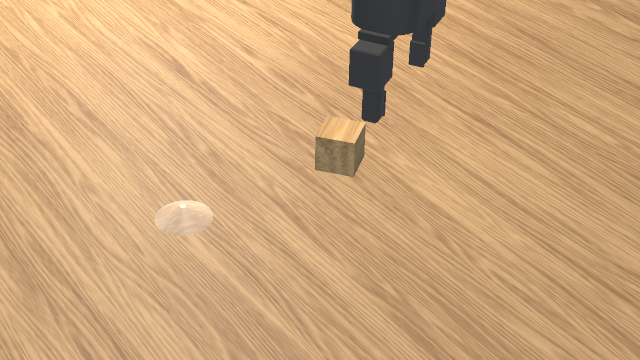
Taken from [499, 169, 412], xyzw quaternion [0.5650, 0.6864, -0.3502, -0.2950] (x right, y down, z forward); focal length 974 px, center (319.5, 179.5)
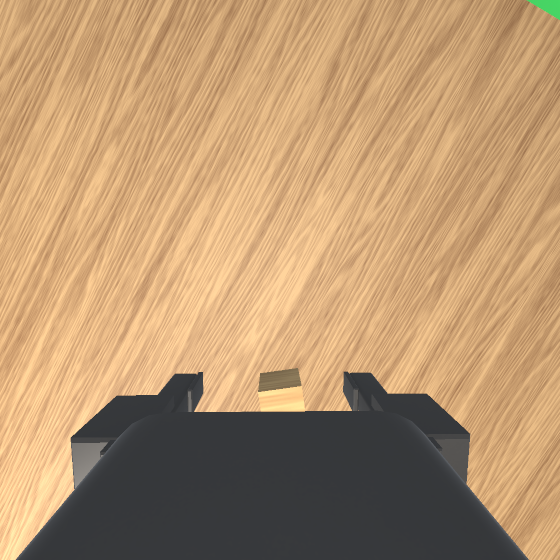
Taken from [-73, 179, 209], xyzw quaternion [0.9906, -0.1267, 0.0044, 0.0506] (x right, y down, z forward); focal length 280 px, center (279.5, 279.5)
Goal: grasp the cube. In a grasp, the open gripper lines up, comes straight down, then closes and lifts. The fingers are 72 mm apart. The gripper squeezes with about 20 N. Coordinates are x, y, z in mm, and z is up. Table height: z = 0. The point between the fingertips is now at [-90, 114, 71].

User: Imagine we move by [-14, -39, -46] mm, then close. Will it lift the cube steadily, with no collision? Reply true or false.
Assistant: true
